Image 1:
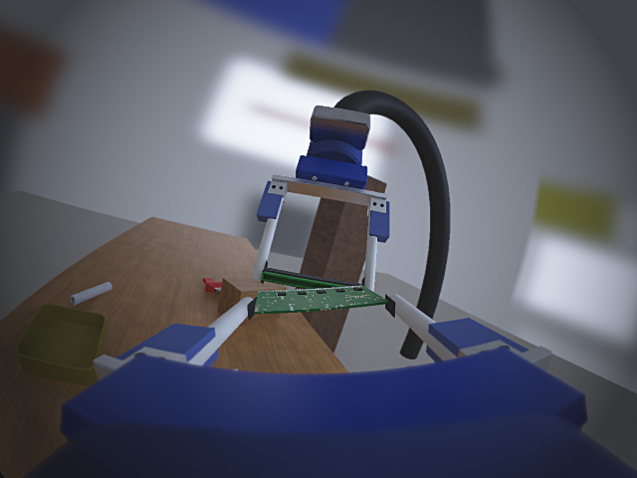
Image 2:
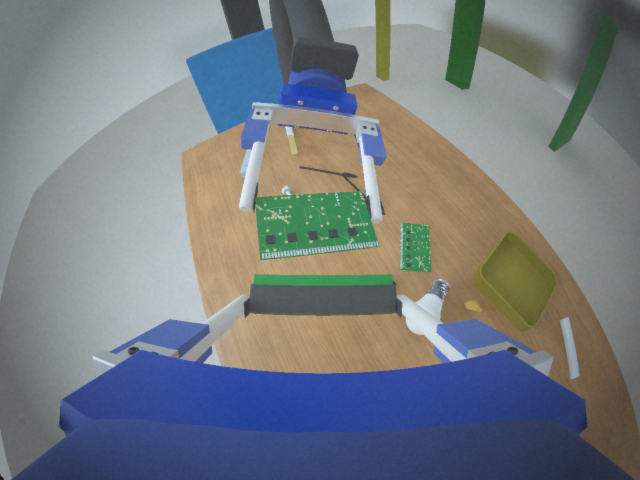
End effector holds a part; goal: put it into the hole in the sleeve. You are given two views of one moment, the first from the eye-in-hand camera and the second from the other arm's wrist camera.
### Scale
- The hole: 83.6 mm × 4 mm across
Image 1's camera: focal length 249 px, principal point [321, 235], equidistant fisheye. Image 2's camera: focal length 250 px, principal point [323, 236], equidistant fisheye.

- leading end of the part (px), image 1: [312, 289]
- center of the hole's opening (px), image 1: [312, 285]
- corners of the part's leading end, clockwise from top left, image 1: [260, 290], [360, 285], [360, 287], [260, 292]
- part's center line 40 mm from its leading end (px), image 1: [322, 305]
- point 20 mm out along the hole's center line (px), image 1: [312, 290]
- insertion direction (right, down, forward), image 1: [-0.01, 0.03, 1.00]
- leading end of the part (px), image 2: [323, 253]
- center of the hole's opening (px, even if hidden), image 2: [323, 276]
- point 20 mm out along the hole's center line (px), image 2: [323, 247]
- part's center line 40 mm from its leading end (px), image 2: [312, 202]
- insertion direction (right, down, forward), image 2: [0.00, 0.90, -0.43]
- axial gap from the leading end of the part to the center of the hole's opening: 0.0157 m
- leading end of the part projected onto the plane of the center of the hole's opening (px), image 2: [323, 276]
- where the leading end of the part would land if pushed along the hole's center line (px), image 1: [312, 286]

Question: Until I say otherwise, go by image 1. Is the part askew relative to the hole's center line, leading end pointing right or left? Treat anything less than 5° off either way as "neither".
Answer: left

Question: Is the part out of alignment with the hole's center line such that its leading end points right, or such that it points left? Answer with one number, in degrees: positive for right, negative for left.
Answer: -11

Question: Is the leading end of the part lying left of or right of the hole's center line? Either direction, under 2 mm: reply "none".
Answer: none

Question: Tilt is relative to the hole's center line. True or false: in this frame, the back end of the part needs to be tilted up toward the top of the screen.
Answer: True

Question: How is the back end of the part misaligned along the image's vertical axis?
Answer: Tilted down

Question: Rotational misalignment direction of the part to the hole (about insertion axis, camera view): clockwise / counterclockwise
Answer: counterclockwise

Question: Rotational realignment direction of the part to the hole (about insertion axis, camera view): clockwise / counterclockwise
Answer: clockwise
